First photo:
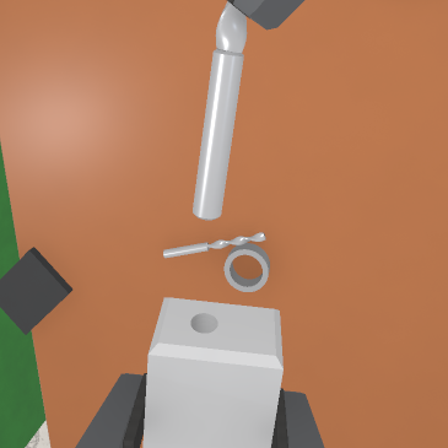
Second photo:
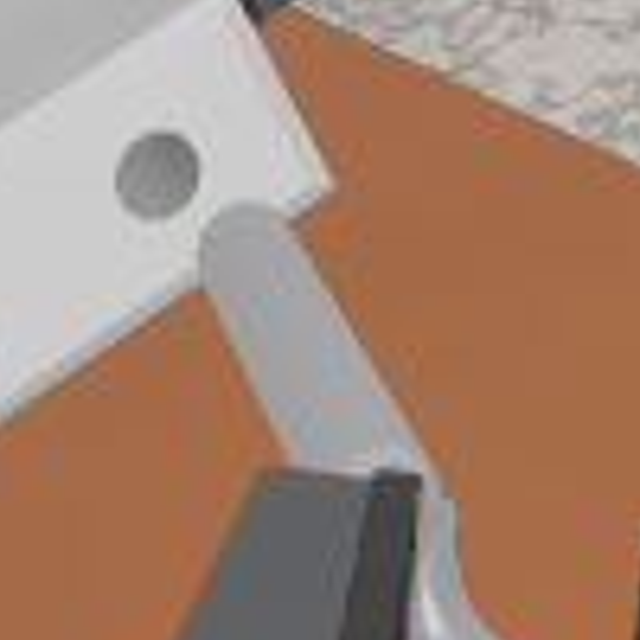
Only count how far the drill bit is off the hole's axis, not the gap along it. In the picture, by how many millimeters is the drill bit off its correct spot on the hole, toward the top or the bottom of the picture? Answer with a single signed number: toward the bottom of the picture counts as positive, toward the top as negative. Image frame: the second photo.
-2.3 mm
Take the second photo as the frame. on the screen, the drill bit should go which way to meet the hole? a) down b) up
a
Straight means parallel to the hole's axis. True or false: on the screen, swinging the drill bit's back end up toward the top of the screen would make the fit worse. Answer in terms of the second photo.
False
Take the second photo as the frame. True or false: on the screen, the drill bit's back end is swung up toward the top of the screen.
False
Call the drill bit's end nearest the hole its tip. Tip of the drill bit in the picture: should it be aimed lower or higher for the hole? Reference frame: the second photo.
lower
